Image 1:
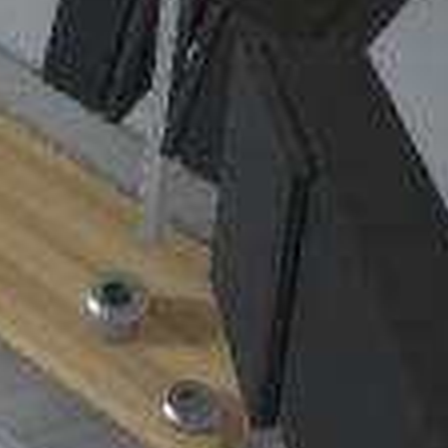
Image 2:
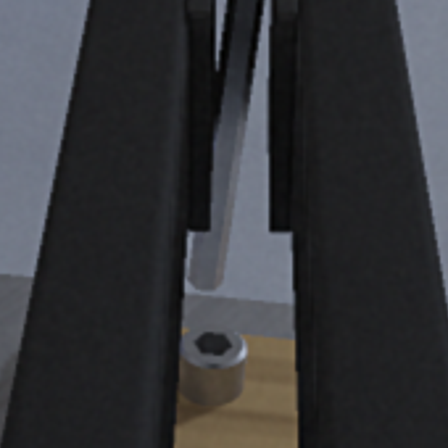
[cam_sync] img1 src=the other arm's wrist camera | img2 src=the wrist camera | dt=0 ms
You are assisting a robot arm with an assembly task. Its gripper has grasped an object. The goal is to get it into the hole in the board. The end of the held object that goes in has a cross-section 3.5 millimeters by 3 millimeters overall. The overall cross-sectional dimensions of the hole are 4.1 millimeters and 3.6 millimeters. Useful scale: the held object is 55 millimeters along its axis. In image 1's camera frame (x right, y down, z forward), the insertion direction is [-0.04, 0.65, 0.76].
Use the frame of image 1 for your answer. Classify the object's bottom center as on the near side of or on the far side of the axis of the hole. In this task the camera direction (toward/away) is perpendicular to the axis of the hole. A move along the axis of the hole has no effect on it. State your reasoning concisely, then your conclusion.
Image 1: bottom at (152, 234), hole at (117, 293)
Image 2: bottom at (204, 283), hole at (213, 343)
Let g be the gap along the axis, d the offset away from image 1's camera, and s the offset to the right in image 1
s ≈ 2.1 mm
In image 1 it looks 7.2 mm out along the axis: 0.61 g + 0.8 d - 0.01 s = 7.2
In image 2 it looks 5.7 mm out along the axis: 0.78 g - 0.58 d - 0.24 s = 5.7
Solving: g = 9.4 mm, d = 1.9 mm
=> far side

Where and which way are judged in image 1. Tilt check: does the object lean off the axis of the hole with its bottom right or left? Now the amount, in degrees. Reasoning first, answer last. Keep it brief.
Bottom at (152, 234)
30 mm back along its center line: (172, 45)
If it were straight, that would be at (200, 43)
The difference has a component of 26.6 px left
At about 10.47 px/mm, that's 26.6 / 10.47 = 2.5 mm
Its tail end leans asin(2.5 / 30) = 5° that way, so its bottom points right
=> right, 5°

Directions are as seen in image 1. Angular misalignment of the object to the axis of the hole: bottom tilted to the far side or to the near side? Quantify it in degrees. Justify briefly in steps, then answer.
Bottom at (152, 234)
30 mm back along its center line: (172, 45)
If it were straight, that would be at (200, 43)
The difference has a component of 7.4 px to the near side
At about 7.33 px/mm, that's 7.4 / 7.33 = 1.0 mm
Its tail end leans asin(1.0 / 30) = 2° that way, so its bottom points to the far side
=> far side, 2°
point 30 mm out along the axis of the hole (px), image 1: (159, 116)
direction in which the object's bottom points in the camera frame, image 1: [0.05, 0.64, 0.77]
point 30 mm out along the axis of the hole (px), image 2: (231, 87)
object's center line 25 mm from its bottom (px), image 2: (238, 53)
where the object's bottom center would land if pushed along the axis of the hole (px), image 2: (199, 359)
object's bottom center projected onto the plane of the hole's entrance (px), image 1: (139, 284)

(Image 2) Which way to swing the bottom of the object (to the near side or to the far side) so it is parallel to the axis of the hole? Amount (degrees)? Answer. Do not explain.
far side, 4°
